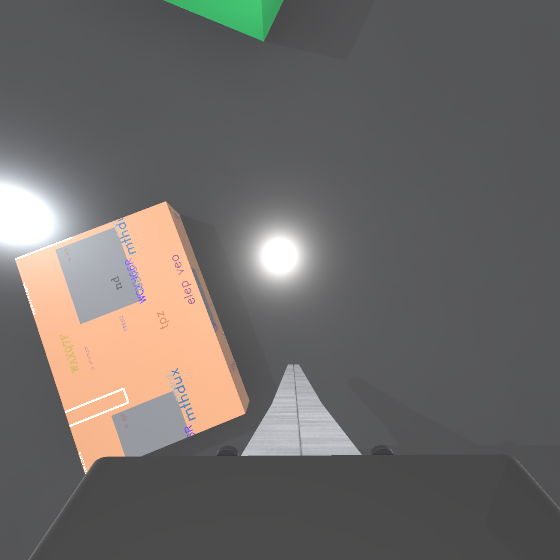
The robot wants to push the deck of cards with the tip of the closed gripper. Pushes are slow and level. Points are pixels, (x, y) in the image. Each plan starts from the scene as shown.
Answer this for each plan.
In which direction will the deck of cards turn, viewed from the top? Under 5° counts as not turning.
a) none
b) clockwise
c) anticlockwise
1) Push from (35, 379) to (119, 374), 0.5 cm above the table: c
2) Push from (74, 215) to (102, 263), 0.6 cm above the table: a
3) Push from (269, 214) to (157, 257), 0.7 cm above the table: c
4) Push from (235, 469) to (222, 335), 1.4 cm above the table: c
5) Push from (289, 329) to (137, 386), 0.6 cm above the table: b
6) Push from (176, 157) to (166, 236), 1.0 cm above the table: a
